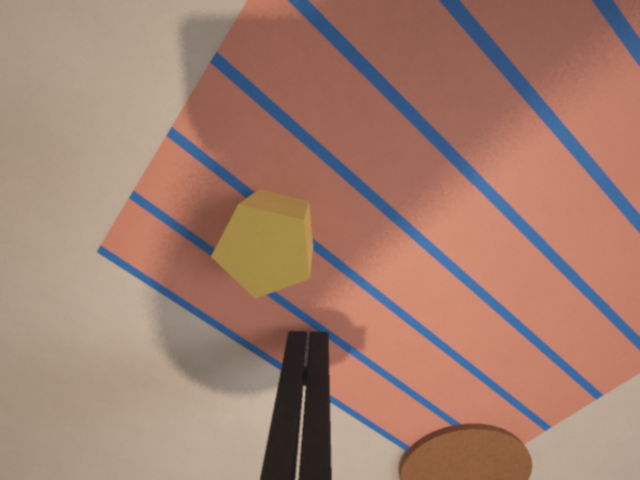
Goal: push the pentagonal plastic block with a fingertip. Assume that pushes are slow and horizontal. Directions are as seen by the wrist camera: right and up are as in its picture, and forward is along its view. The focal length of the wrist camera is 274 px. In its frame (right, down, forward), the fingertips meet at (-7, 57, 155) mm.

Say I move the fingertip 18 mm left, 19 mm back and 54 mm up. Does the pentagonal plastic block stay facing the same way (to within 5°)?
No
